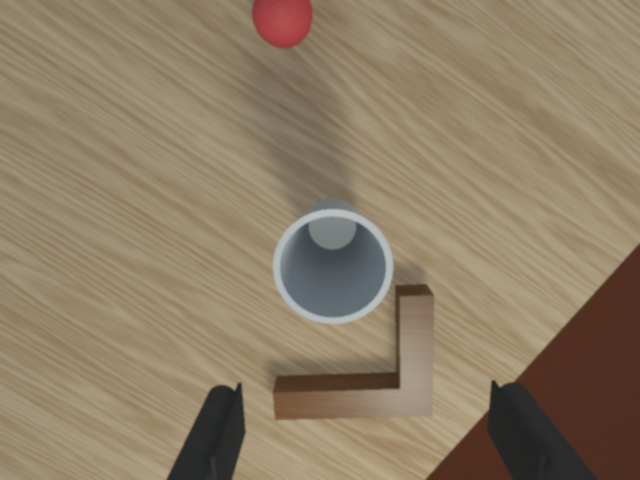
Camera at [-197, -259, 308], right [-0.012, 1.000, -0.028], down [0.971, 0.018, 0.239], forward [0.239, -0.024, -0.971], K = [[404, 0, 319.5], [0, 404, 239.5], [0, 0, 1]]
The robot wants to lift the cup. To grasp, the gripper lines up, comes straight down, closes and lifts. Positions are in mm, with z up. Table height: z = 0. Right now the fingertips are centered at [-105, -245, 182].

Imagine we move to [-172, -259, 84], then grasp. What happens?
It slips out as the fingers close.

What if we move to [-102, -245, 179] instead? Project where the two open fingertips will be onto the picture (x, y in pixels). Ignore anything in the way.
[245, 408] and [485, 407]

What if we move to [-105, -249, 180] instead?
[234, 404] and [476, 402]

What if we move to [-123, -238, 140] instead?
[279, 312] and [475, 309]
